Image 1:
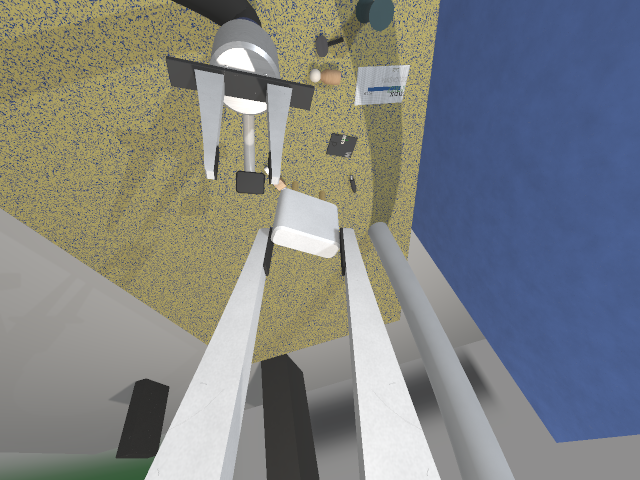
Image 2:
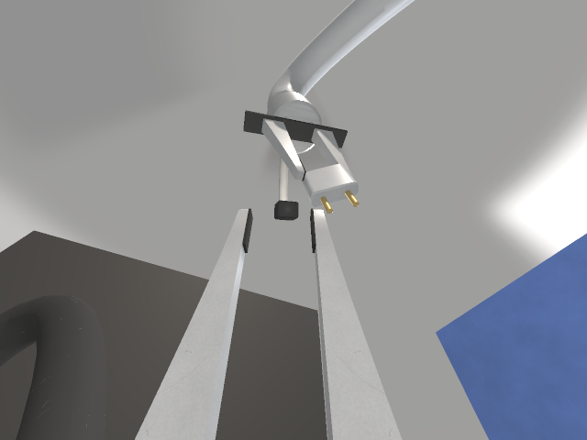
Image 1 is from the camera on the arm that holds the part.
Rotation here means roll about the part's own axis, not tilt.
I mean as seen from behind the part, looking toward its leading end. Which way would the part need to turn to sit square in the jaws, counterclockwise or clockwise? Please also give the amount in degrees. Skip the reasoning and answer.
23° counterclockwise
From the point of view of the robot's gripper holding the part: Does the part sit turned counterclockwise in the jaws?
No
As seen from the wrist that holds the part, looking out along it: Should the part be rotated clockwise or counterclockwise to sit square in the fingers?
Counterclockwise
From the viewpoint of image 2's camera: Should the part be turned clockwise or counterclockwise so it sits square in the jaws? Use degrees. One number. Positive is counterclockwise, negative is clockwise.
-23
